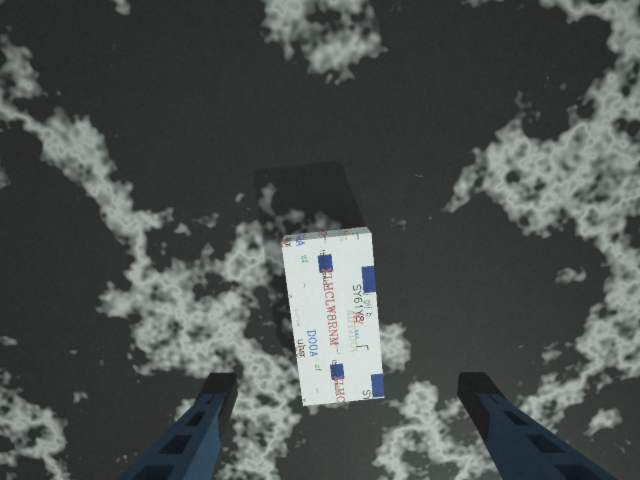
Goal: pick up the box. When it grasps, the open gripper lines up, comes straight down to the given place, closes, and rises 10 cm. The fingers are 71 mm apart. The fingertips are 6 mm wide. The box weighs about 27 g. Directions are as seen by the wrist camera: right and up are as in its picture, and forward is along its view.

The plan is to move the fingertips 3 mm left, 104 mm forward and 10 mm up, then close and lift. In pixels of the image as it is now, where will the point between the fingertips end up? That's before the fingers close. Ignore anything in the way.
(329, 299)

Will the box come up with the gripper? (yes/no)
yes

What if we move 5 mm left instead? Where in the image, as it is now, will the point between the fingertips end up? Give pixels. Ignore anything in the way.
(332, 384)
